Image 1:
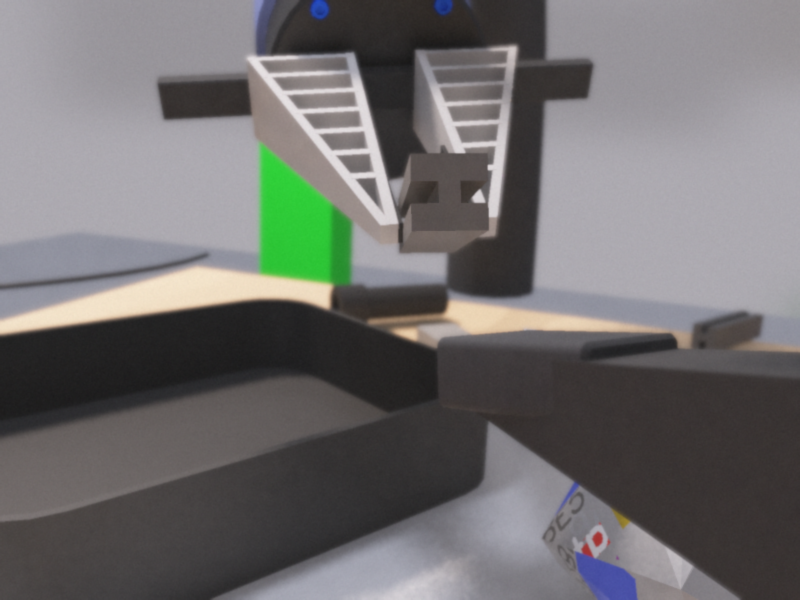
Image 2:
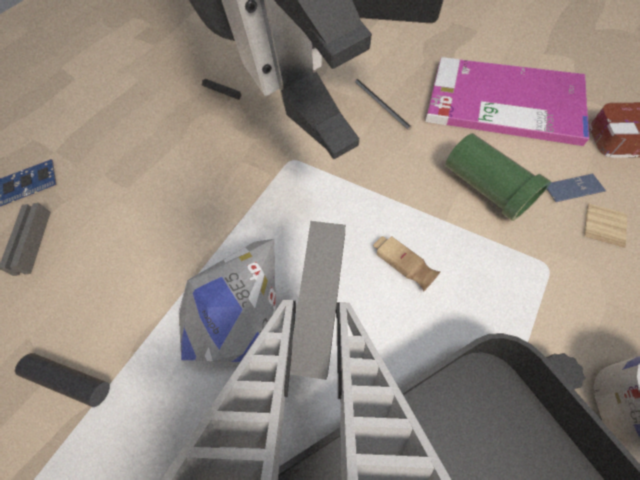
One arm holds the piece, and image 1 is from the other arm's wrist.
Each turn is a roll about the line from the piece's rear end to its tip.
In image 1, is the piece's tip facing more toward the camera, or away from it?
toward
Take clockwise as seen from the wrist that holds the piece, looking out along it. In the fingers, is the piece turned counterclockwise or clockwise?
counterclockwise
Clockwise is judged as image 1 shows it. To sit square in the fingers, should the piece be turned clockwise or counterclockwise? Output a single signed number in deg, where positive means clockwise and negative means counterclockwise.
-4
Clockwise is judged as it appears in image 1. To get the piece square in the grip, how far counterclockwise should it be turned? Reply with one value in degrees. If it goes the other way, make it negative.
+4
